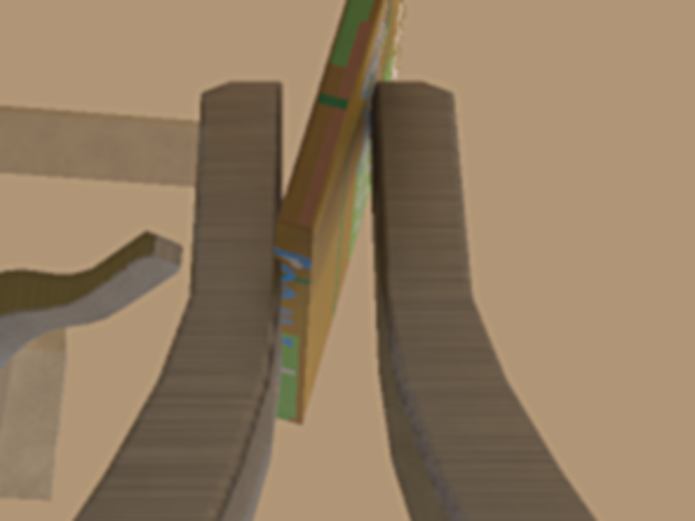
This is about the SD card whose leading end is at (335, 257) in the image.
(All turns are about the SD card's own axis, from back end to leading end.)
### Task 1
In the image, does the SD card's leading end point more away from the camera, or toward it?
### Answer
Away
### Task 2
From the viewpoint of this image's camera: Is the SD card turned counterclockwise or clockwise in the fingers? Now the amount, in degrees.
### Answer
16° clockwise
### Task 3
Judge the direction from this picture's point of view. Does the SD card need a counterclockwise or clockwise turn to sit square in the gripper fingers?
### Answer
Counterclockwise
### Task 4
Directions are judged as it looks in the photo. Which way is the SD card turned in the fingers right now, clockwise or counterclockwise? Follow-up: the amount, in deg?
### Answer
16° clockwise
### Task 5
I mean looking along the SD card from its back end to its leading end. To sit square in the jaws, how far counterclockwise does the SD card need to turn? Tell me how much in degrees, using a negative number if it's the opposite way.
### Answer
16
